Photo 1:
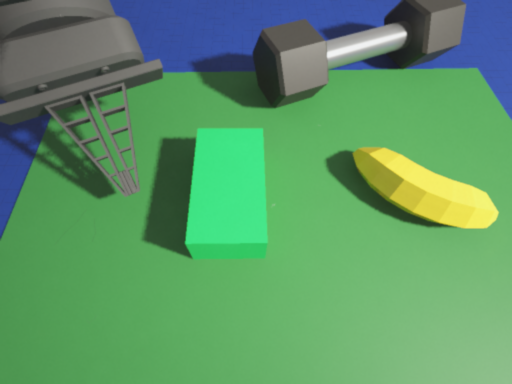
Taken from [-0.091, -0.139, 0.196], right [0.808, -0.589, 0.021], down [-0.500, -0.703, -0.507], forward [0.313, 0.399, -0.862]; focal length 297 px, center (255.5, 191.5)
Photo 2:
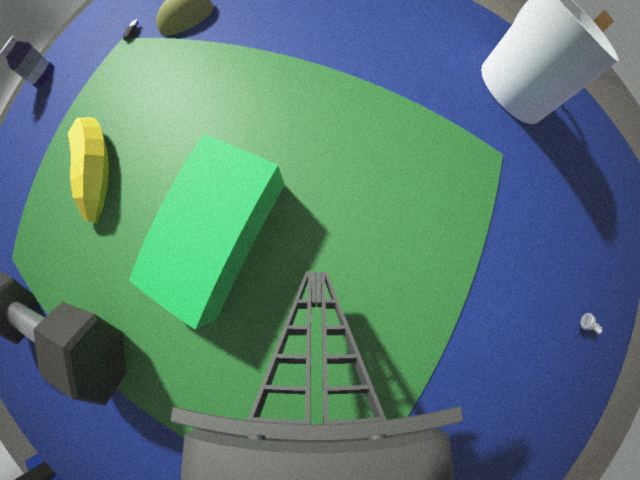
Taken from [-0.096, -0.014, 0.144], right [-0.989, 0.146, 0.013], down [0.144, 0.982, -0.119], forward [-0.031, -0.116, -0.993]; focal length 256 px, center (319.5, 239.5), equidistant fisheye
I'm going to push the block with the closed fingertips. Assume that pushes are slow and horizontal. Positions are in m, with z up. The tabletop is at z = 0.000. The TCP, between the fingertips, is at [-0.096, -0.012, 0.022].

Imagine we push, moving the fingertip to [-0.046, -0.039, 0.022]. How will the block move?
It slides along with almost no turn.
